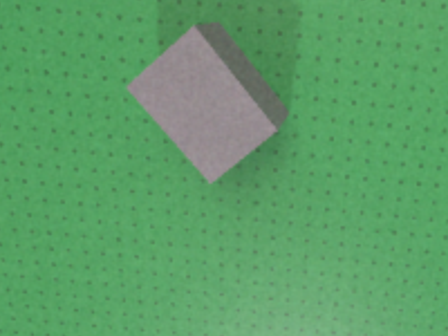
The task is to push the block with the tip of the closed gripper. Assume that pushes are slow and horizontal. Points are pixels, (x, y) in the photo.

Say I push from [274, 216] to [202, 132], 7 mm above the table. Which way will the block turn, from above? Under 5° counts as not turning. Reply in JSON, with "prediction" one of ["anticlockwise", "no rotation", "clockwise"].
{"prediction": "clockwise"}
